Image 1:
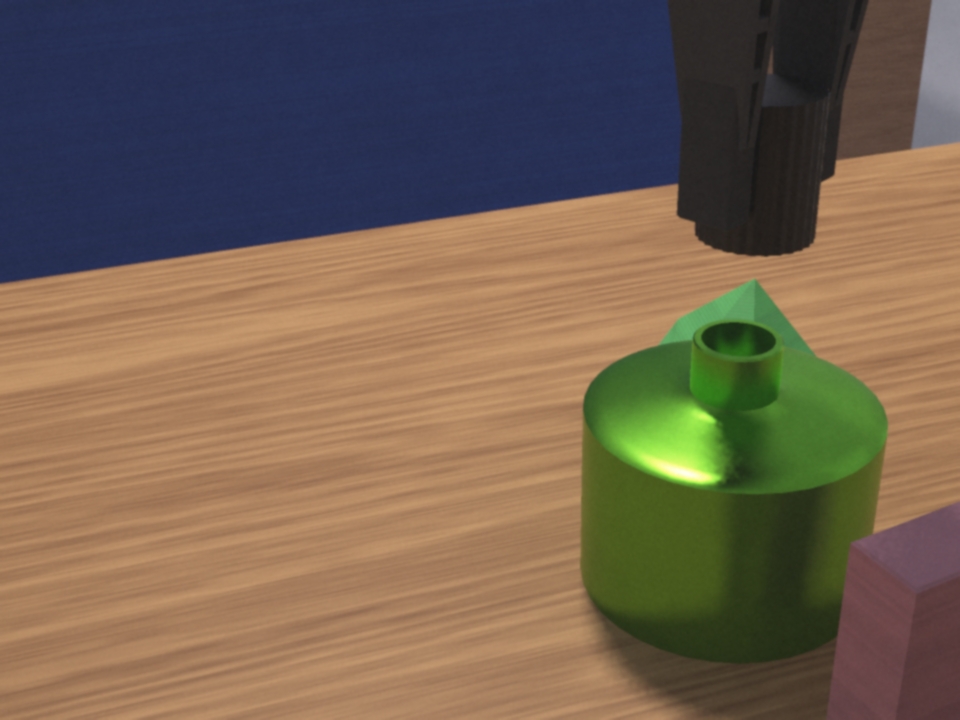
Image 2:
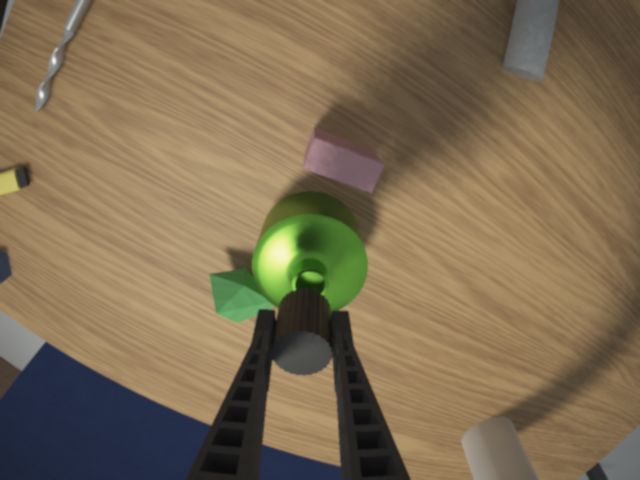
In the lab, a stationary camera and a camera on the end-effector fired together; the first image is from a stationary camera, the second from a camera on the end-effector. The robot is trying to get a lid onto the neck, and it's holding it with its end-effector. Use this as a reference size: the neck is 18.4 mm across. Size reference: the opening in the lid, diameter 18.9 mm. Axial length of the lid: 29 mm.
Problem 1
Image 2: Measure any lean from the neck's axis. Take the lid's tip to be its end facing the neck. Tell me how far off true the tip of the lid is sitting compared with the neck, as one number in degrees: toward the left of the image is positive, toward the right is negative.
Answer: -2°
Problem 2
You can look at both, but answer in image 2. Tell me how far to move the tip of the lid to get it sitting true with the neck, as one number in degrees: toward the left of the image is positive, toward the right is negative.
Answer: 2°
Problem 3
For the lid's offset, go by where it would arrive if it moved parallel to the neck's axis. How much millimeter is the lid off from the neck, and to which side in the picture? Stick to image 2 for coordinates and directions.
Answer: 2.2 mm to the left
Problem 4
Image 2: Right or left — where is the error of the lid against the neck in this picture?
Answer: Left
